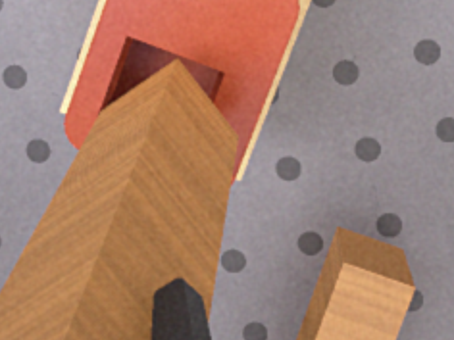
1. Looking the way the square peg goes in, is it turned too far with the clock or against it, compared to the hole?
With it
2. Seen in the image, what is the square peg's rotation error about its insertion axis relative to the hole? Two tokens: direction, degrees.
clockwise 32.9
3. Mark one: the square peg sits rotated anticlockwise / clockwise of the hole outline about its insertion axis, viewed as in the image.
clockwise
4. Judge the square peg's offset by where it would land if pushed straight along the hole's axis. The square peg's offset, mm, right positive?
4.7 mm
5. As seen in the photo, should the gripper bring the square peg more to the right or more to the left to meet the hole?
It should bring it more to the left.
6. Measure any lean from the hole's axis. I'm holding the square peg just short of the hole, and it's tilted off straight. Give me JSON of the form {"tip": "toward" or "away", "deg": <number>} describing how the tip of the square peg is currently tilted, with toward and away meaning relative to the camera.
{"tip": "toward", "deg": 4.9}
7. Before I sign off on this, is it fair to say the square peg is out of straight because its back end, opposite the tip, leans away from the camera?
Yes
